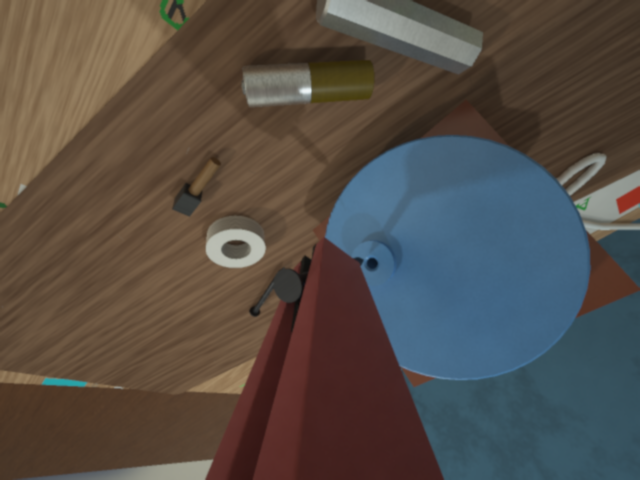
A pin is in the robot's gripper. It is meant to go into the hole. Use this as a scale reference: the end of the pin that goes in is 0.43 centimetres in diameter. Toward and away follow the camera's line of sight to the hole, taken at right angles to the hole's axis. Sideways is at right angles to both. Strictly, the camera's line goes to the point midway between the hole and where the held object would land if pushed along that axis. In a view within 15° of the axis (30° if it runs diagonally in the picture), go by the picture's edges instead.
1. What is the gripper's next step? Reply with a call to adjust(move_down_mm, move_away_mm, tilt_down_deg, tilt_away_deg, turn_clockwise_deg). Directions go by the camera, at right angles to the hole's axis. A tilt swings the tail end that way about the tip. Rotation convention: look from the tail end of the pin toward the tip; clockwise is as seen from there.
adjust(2.8, -1.9, 0, 0, 0)
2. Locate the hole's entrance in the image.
[371, 263]
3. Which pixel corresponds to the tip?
[363, 259]
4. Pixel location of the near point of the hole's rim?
[376, 261]
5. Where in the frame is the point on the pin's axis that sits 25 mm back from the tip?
[340, 267]
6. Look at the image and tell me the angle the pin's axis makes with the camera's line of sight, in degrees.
21.3
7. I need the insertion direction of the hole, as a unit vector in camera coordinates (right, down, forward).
[0.48, -0.06, 0.88]
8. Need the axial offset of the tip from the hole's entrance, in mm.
3.3
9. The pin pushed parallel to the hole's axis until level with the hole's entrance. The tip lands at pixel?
[365, 259]
